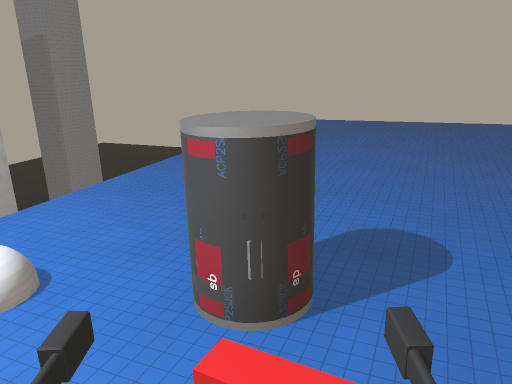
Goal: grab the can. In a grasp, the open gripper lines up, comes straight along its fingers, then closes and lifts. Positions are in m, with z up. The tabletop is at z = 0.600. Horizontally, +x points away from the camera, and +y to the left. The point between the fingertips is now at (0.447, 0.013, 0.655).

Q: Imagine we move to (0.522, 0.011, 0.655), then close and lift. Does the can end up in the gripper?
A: No
